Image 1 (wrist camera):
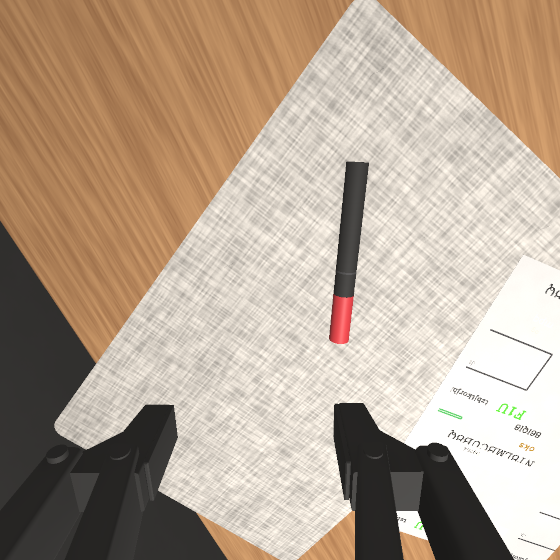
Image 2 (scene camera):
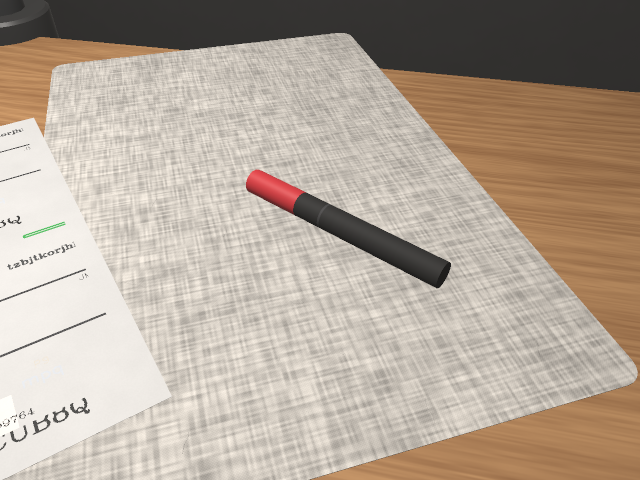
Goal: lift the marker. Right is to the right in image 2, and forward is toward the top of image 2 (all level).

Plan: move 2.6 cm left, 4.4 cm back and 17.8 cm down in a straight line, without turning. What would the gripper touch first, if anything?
Nothing
